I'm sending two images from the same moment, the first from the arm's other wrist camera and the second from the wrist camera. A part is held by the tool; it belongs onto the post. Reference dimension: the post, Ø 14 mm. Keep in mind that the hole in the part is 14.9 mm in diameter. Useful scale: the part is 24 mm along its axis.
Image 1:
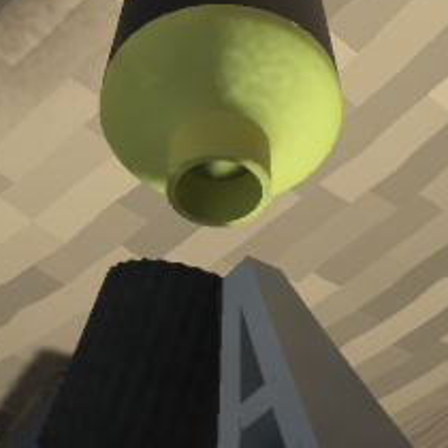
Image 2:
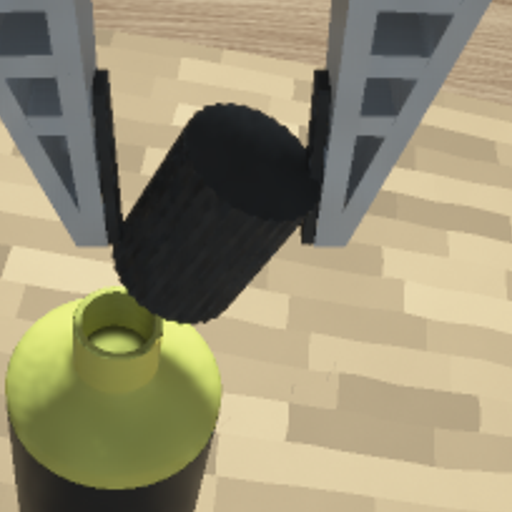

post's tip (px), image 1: [218, 192]
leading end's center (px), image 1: [181, 296]
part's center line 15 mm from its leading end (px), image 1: [146, 400]
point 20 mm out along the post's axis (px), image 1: [215, 301]
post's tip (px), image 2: [118, 321]
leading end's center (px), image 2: [174, 267]
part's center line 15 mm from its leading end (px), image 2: [221, 204]
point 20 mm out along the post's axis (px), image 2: [124, 236]
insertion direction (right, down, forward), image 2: [-0.14, 0.61, 0.78]
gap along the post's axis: 14 mm
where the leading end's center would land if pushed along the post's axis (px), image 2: [165, 324]
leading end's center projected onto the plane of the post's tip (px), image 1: [187, 223]

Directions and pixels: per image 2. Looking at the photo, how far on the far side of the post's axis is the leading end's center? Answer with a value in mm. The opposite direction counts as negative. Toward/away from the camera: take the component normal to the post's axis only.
0

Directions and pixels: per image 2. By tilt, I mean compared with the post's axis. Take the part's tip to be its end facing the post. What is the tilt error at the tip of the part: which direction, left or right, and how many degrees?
Left, 19°

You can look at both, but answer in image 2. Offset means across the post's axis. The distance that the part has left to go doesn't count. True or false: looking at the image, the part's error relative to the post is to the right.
True

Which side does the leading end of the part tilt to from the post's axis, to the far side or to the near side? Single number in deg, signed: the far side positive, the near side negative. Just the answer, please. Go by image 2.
1
